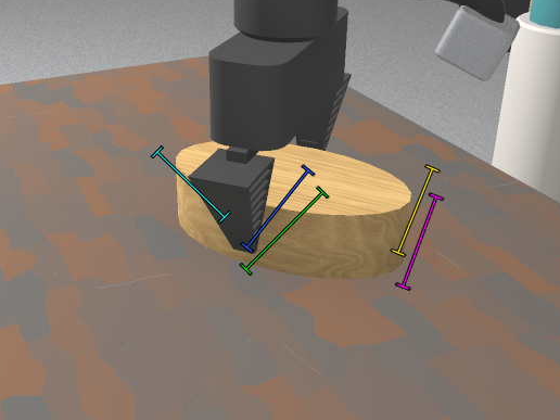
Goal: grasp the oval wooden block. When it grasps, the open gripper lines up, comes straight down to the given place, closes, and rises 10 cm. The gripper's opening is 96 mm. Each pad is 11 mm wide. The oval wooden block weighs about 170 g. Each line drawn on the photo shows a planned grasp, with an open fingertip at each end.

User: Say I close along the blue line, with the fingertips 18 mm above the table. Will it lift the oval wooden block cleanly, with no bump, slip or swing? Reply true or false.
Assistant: true
